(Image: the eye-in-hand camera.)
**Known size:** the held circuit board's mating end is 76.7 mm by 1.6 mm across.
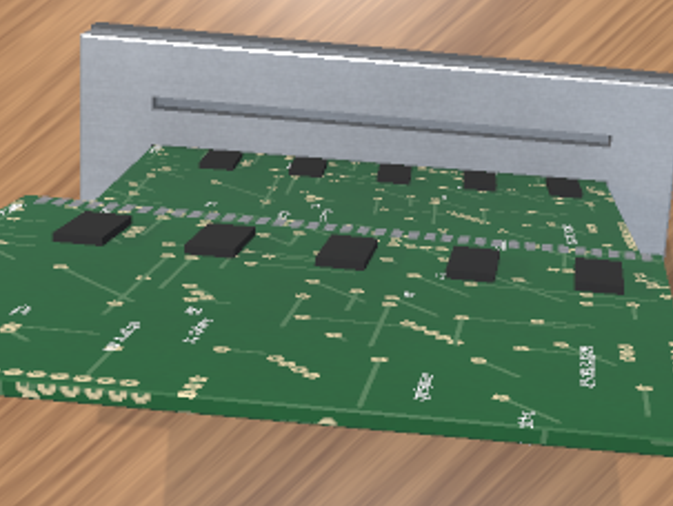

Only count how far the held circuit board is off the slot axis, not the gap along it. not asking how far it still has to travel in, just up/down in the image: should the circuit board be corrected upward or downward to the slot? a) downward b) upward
b
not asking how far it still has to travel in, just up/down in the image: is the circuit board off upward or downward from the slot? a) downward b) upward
a
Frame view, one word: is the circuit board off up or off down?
down
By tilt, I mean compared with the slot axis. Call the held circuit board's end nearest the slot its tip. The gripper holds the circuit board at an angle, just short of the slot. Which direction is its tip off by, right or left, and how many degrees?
Right, 4 degrees
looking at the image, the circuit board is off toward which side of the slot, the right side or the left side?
the left side
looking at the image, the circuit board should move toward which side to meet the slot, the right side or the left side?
the right side
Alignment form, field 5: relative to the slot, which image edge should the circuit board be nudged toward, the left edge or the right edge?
Right edge
